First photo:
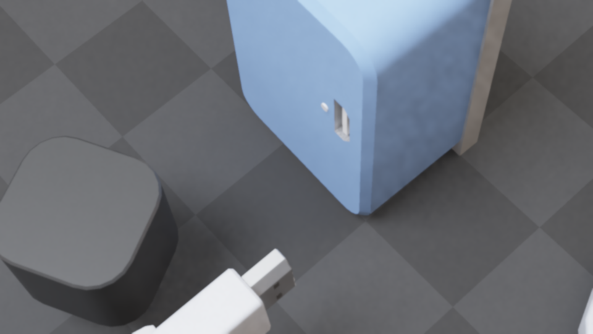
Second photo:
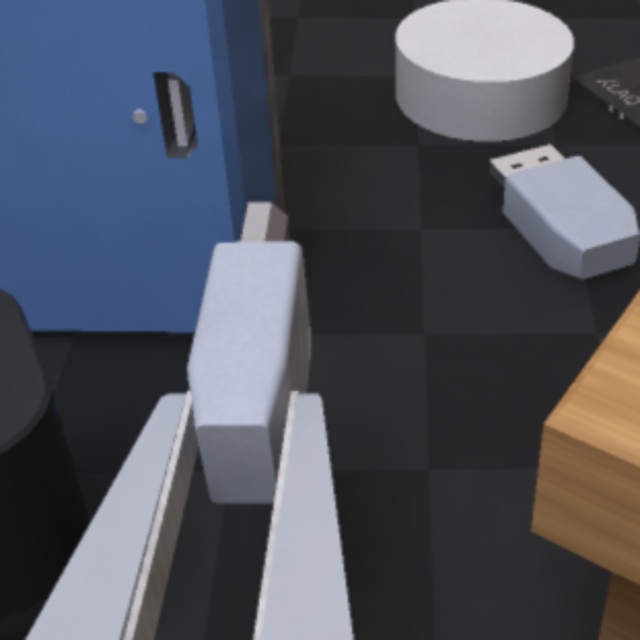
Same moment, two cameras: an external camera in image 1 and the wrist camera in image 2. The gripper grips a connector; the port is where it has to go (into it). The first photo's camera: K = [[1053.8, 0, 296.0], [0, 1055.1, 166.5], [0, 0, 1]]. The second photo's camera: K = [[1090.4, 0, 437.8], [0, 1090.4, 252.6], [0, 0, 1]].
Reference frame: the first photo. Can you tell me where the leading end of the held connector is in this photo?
[287, 268]

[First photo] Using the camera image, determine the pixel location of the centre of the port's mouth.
[341, 123]

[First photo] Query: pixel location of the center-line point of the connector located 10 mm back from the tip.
[248, 301]

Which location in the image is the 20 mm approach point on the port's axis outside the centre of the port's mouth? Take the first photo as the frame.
[268, 180]

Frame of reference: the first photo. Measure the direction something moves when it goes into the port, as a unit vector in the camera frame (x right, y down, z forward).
[0.76, -0.59, 0.25]

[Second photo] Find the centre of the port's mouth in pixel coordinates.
[177, 116]

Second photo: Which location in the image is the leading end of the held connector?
[273, 246]

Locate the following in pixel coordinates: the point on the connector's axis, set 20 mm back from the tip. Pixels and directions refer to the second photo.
[254, 363]

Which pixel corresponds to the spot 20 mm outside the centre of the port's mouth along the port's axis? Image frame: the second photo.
[148, 197]

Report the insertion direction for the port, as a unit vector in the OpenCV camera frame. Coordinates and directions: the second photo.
[0.00, -0.62, 0.78]

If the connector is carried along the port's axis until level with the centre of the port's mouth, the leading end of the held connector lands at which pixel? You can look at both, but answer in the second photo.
[296, 120]

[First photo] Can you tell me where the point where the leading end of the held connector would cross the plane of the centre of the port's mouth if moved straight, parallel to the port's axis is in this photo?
[397, 179]

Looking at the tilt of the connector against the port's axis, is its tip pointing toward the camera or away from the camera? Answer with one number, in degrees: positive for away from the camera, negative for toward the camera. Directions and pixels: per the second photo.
-1.5

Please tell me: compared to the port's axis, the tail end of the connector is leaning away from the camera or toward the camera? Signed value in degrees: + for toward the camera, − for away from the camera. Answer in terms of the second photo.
-1.5

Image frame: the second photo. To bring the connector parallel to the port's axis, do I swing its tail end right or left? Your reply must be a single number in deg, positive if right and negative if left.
-1.0

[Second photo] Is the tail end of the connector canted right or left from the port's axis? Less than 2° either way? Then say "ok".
ok
